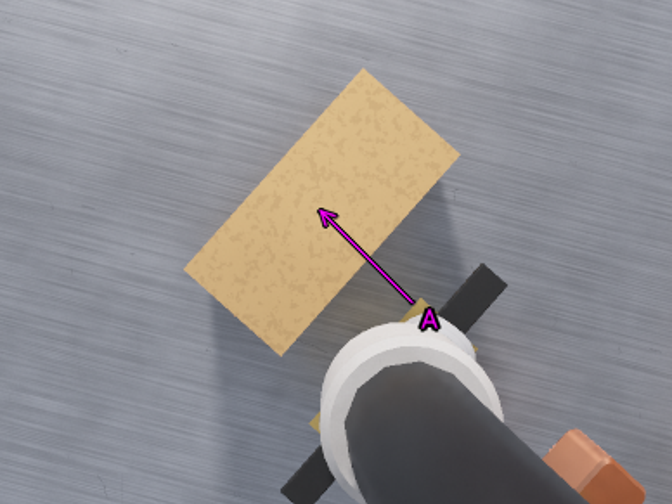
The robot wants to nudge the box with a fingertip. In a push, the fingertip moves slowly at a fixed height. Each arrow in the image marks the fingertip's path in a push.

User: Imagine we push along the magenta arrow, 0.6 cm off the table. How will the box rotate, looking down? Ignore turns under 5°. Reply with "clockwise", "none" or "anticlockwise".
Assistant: none
